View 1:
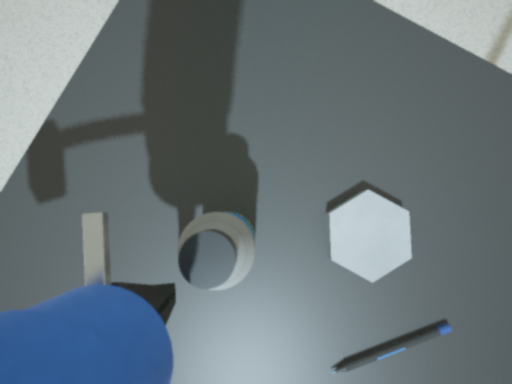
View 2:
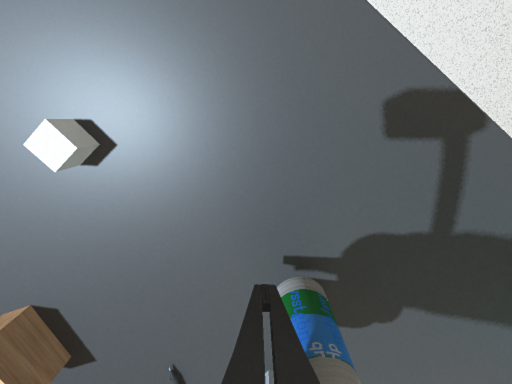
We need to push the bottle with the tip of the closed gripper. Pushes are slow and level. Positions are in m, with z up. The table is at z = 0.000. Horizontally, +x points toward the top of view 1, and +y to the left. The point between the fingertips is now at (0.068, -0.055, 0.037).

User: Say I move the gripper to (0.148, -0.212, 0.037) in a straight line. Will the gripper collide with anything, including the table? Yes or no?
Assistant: Yes
